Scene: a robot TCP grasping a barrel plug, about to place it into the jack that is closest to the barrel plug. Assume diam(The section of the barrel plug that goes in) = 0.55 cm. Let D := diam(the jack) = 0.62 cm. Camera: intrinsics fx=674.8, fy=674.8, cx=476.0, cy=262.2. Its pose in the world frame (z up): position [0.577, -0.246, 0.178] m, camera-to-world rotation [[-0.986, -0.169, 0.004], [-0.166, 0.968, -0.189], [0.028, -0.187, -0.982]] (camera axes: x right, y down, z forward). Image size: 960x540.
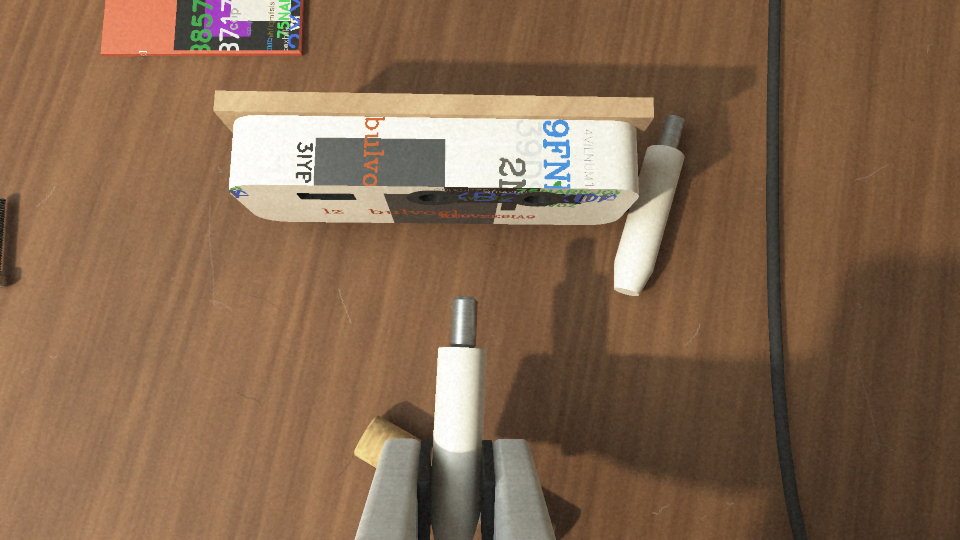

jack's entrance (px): [432, 197]
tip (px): [465, 297]
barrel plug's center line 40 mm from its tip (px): [455, 494]
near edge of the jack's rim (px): [432, 193]
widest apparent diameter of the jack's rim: 28 px
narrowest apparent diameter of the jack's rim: 8 px
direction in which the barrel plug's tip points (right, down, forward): [0.04, -0.98, 0.20]
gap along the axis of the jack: 23 mm
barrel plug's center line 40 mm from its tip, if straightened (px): [463, 493]
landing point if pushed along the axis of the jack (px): [465, 194]

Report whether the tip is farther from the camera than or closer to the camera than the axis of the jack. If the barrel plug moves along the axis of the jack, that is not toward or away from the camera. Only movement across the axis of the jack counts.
closer

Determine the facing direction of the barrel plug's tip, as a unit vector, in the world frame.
[0.12, -0.99, -0.02]

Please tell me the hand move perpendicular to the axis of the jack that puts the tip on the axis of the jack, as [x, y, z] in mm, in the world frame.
[7.3, 1.2, -2.6]

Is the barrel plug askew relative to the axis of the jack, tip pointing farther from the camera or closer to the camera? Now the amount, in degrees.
farther, 1 deg

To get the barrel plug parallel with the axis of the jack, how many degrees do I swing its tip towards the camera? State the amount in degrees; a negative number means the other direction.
1

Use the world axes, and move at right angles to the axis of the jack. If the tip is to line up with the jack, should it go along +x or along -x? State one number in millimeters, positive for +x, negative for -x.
7
